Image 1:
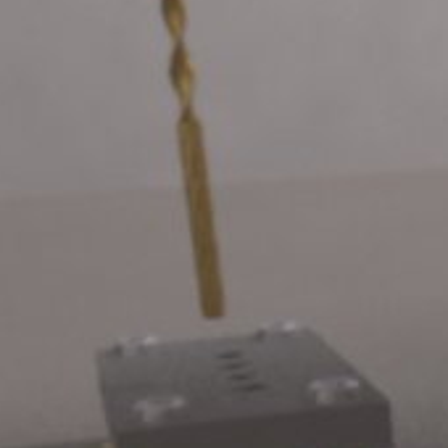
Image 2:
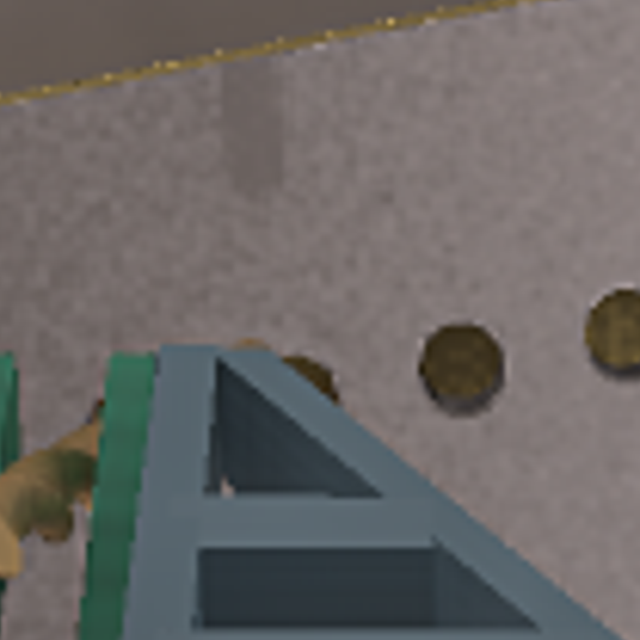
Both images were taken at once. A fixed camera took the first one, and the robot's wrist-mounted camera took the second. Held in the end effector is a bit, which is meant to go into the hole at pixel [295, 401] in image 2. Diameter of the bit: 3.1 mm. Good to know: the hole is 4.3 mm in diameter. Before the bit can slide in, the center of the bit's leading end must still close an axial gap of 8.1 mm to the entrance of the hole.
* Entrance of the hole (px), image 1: (239, 376)
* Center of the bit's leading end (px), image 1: (214, 316)
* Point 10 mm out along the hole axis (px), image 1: (232, 298)
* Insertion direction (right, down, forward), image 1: [0.06, 0.99, 0.15]
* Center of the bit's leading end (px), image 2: (250, 372)
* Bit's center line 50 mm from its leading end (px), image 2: (20, 513)
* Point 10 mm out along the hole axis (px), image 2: (288, 429)
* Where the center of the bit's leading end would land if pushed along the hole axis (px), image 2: (257, 352)
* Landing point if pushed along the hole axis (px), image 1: (220, 380)

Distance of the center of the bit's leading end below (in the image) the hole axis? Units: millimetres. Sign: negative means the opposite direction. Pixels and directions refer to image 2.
-2.3

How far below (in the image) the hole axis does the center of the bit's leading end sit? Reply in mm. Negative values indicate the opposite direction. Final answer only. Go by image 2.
-2.3

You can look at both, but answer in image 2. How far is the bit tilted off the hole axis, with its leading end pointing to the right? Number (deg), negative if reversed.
6

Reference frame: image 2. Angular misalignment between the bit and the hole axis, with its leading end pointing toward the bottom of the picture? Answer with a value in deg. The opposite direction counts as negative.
2

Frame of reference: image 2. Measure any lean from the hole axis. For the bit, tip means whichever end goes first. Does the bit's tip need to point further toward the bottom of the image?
No

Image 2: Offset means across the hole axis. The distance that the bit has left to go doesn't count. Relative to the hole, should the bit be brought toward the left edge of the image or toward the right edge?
It should be brought toward the right edge.

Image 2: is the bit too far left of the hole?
yes

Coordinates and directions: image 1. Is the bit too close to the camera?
Yes.
